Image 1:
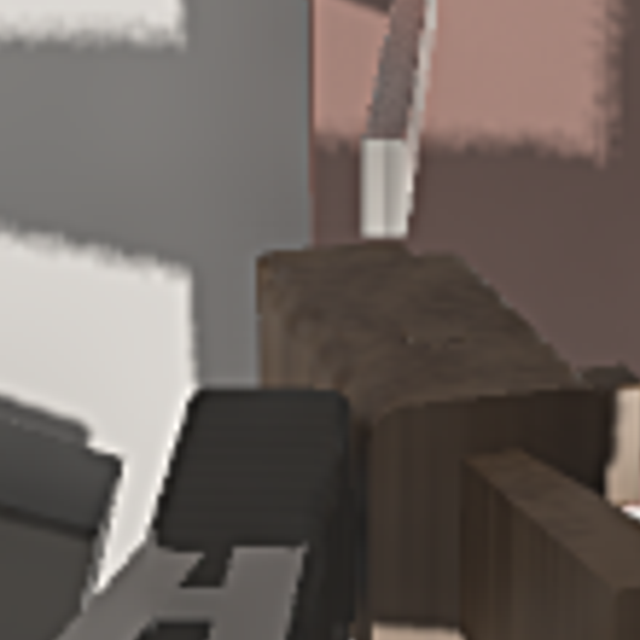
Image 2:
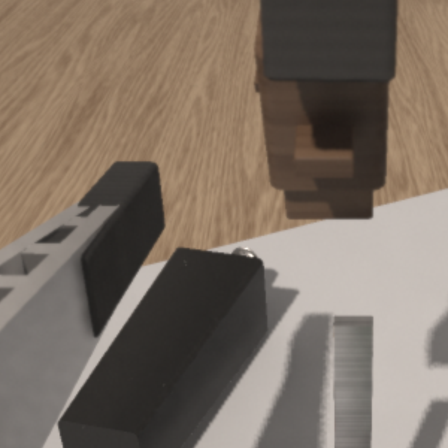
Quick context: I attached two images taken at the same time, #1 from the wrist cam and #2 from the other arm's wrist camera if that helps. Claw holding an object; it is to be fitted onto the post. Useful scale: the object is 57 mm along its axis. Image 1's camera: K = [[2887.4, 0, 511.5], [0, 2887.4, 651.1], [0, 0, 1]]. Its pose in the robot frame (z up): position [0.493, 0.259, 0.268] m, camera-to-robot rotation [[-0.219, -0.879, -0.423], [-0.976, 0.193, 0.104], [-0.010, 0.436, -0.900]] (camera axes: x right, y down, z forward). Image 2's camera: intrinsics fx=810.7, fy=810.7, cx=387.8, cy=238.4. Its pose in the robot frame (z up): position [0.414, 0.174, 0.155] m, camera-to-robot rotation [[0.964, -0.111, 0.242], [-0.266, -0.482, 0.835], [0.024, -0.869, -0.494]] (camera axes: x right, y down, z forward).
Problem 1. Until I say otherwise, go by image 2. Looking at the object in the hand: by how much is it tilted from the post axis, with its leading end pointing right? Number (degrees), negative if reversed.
1
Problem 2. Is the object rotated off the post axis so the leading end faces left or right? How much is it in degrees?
1° right
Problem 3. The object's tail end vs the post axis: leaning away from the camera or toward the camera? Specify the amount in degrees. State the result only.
19° toward
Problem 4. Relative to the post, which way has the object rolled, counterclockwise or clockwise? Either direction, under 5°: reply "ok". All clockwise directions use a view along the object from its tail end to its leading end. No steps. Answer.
ok
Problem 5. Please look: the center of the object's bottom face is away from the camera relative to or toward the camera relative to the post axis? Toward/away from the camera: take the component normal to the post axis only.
away
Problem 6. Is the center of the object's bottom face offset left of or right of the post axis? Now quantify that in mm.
3.6 mm left
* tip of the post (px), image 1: x=384, y=188
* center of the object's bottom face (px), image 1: x=331, y=346
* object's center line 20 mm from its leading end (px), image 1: x=427, y=465
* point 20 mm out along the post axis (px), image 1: x=368, y=282
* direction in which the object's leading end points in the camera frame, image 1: [-0.32, -0.42, 0.85]
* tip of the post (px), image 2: x=353, y=321
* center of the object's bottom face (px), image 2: x=330, y=198
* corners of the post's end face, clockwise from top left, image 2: x=333, y=316, x=373, y=316, x=373, y=326, x=333, y=326
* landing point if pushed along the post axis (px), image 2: x=331, y=313
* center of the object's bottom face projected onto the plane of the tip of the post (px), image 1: x=352, y=238
